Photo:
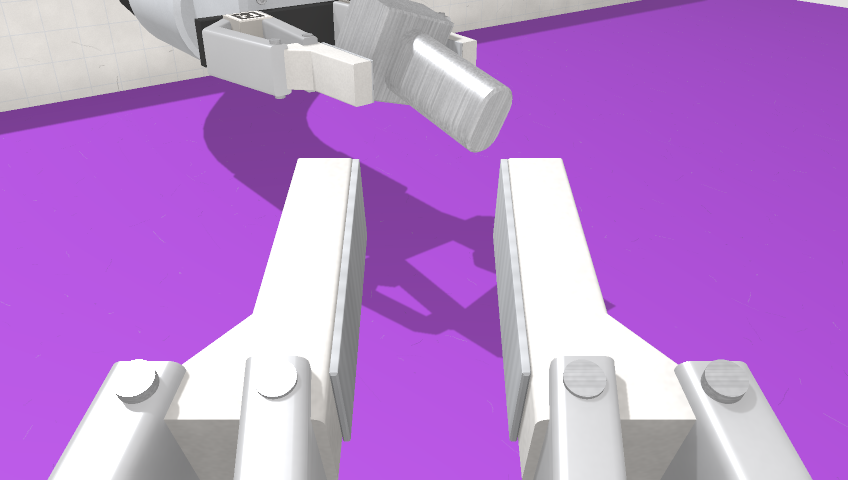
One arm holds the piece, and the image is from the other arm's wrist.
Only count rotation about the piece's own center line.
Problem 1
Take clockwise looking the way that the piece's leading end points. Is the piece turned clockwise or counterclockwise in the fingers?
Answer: counterclockwise

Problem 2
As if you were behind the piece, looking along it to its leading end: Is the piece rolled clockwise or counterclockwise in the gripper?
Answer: counterclockwise

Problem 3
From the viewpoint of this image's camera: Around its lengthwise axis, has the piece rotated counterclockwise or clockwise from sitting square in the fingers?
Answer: clockwise

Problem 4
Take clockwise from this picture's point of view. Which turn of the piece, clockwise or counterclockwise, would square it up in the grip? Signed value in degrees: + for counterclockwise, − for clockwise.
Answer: 18
